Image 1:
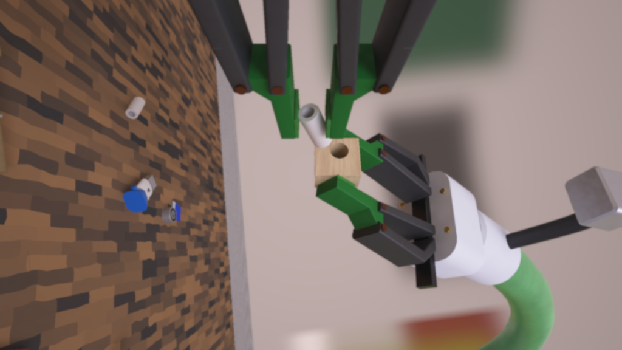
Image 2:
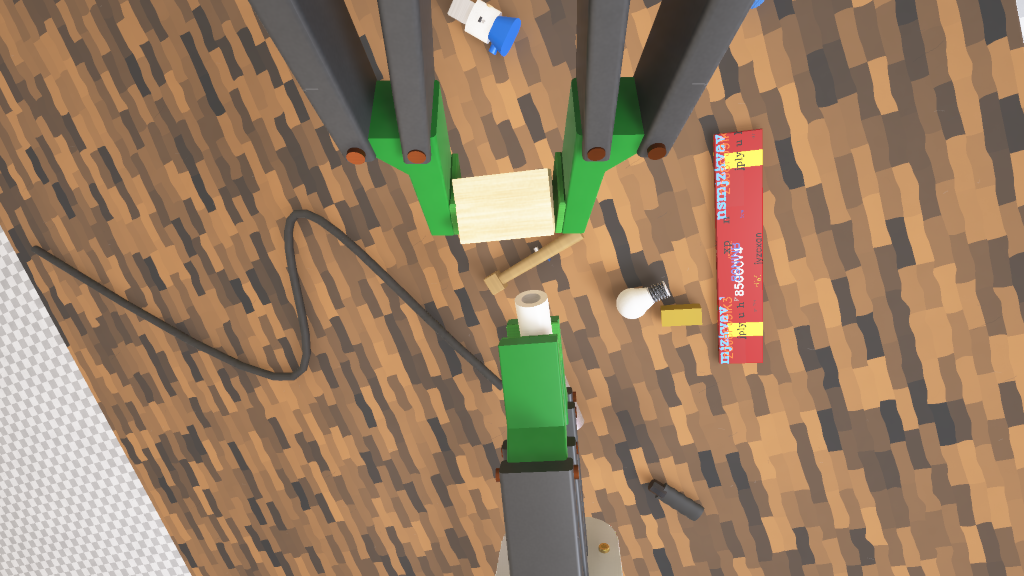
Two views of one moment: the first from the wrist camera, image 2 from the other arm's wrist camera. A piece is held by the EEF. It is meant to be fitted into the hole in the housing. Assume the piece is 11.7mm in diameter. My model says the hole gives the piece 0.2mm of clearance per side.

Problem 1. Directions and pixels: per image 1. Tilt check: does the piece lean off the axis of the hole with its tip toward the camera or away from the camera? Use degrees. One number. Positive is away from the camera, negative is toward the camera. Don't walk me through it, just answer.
3
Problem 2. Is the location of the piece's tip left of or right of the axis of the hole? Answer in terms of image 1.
left
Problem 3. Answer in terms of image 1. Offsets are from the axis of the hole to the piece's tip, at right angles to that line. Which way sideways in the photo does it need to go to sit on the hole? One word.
right
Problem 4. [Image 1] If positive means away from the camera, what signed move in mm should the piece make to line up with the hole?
+8.3 mm
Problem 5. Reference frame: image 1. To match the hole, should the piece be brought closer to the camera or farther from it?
Farther
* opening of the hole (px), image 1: (339,150)
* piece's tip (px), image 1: (322,139)
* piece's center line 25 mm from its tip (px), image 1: (308,113)
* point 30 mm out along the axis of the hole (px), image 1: (343,123)
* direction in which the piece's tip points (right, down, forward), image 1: [0.31, 0.42, 0.86]
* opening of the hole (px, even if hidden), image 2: (498,235)
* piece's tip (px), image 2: (531,298)
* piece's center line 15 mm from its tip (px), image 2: (536,333)
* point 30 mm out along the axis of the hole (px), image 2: (509,325)
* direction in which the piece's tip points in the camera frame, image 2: [-0.15, -0.86, -0.49]
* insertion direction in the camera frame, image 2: [-0.11, -0.97, -0.21]
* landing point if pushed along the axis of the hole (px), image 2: (523,229)
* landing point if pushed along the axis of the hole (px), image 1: (321,159)
